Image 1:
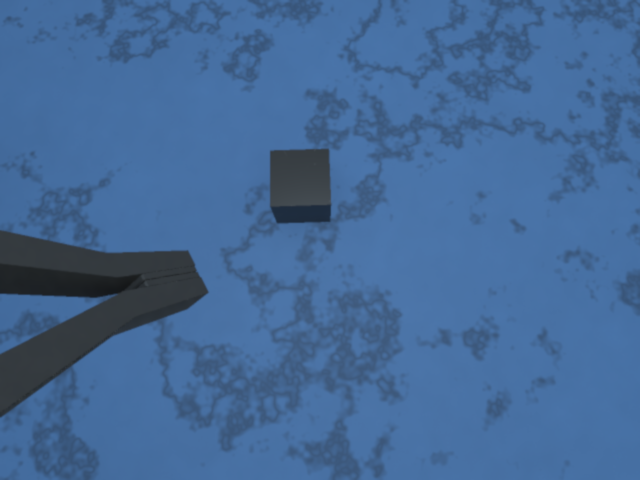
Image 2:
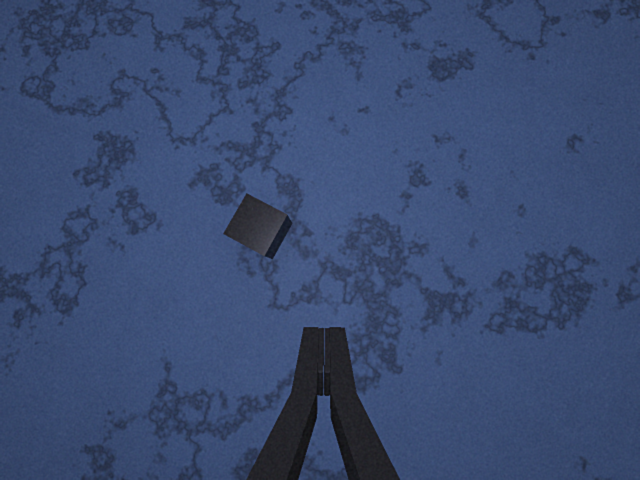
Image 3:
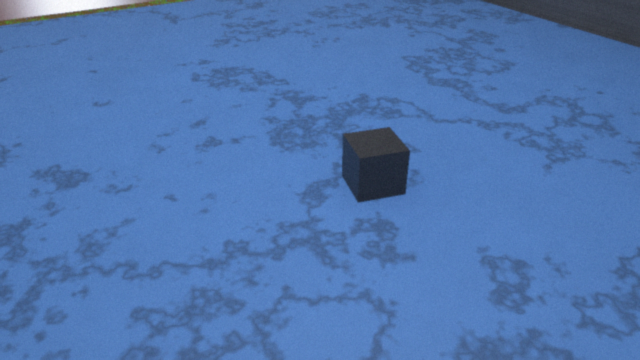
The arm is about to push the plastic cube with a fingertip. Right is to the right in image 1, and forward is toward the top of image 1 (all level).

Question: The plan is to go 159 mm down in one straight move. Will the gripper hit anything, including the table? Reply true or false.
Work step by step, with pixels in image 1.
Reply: Path of the gripper's tip: (187, 279) to (258, 312)
Height above the table: 150 mm to -9 mm
After 147 mm, a finger hits the table at (247, 312).
Answer: true
